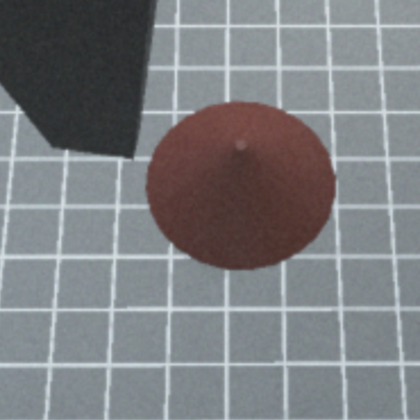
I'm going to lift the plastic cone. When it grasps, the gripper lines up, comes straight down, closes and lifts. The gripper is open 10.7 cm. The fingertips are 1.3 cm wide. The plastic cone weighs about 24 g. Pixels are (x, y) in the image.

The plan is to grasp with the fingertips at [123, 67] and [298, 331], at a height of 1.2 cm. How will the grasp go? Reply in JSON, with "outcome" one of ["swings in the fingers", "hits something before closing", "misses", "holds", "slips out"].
{"outcome": "slips out"}
